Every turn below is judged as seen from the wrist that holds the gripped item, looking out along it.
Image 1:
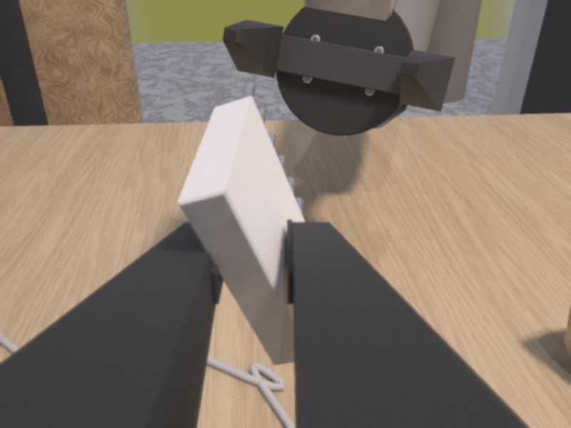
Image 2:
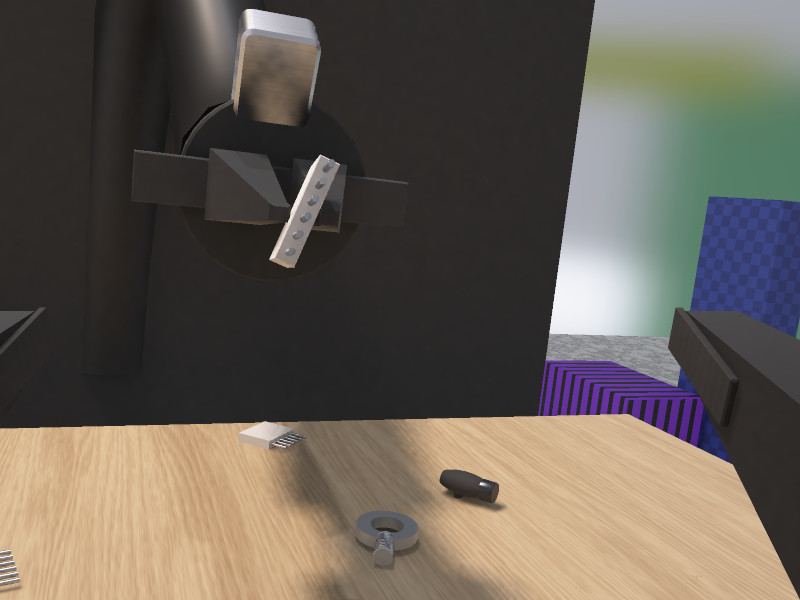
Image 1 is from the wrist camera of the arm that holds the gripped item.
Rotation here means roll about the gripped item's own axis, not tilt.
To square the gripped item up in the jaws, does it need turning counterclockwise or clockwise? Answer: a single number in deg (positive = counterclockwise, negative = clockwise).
-20
